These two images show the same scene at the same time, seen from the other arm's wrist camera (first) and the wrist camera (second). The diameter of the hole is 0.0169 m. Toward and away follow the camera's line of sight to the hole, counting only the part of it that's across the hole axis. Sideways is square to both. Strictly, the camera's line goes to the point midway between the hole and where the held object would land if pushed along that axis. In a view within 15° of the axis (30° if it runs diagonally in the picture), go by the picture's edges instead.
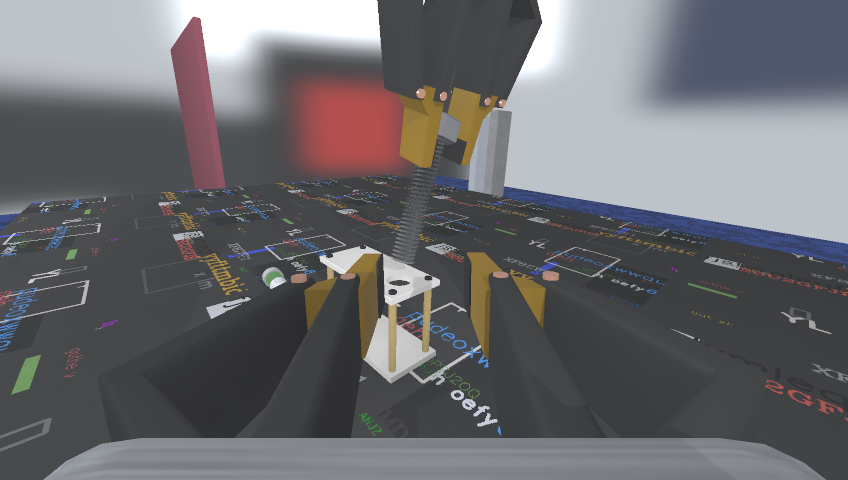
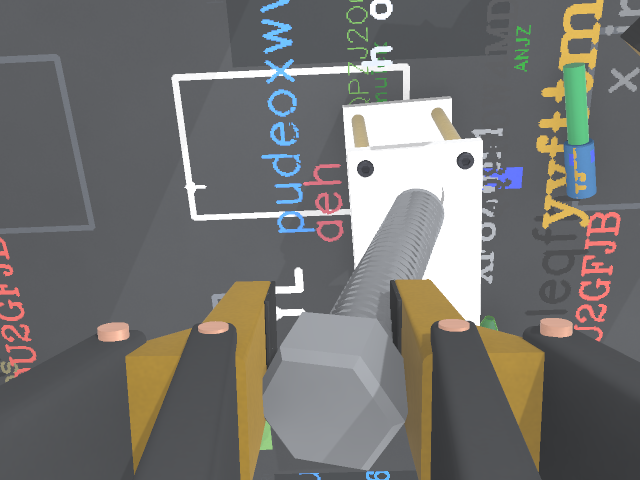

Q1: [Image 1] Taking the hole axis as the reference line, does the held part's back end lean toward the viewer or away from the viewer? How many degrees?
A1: 10.9 degrees away

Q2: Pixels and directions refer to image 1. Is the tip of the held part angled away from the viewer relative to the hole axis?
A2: No

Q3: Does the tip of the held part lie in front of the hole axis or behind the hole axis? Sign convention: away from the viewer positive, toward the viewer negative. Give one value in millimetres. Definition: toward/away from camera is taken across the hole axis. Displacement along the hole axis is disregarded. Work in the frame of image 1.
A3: 0.1

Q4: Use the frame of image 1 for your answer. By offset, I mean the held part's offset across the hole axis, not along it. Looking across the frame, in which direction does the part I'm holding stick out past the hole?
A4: To the right.

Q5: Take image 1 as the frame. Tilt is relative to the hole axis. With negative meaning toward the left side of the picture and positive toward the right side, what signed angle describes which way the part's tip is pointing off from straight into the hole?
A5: -13.5°
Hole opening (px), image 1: (399, 279)
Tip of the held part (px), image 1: (402, 260)
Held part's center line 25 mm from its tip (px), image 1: (411, 223)
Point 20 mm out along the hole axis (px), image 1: (399, 251)
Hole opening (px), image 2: (417, 197)
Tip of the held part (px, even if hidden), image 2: (418, 212)
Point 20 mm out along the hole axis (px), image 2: (425, 223)
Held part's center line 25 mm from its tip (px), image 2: (401, 248)
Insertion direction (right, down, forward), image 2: [0.01, -0.42, 0.91]
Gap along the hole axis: 13.7 mm
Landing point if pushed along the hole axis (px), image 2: (413, 195)
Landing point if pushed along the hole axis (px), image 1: (401, 279)
